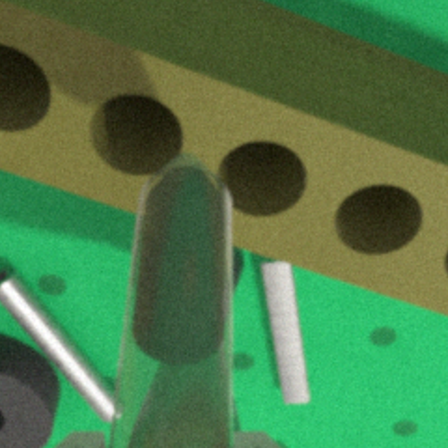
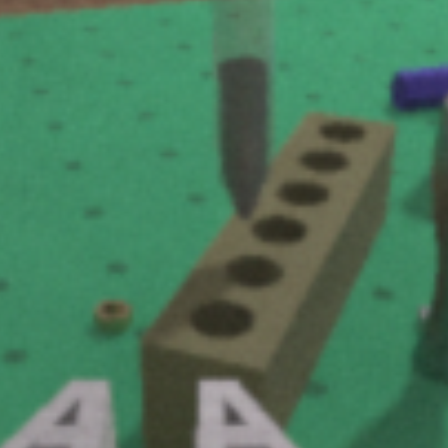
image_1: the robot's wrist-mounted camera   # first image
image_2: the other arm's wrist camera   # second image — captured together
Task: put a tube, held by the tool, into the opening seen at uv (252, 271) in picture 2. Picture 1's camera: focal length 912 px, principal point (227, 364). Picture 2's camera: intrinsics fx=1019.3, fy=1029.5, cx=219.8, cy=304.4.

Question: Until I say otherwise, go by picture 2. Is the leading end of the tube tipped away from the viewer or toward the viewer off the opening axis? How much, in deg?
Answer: Toward, 2°

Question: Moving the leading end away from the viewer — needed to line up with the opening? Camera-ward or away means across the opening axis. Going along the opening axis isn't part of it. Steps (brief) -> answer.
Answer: Picture 2: leading end at (245, 219), opening at (252, 271)
Picture 1: leading end at (187, 161), opening at (136, 136)
Let g be the gap along the axis, d the offset away from picture 2's camera, and s the offset to the right in picture 2
s ≈ -3.0 mm
In picture 2 it looks 17.0 mm out along the axis: 0.85 g + 0.53 d = 17.0
In picture 1 it looks 11.2 mm across the axis (right is positive): 0.98 d + 0.18 s = 11.2
Solving: g = 12.5 mm, d = 12.0 mm
=> No

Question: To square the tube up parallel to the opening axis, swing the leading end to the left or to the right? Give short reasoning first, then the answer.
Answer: Leading end at (245, 219)
50 mm back along its center line: (242, 72)
If it were straight, that would be at (249, 74)
The difference has a component of 6.9 px to the left
At about 3.27 px/mm, that's 6.9 / 3.27 = 2.1 mm
Its back end leans asin(2.1 / 50) = 2° that way, so its leading end points to the right
=> Left
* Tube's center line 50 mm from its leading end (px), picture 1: (178, 322)
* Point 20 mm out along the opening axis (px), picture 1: (126, 190)
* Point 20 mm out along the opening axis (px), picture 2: (254, 217)
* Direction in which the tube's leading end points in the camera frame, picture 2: [0.03, 0.85, 0.52]
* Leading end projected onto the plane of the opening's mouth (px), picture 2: (244, 252)
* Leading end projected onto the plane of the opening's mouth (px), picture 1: (191, 128)

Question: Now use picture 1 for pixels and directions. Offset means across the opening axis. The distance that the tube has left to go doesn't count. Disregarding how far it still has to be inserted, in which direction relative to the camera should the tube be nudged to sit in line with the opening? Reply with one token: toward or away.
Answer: away
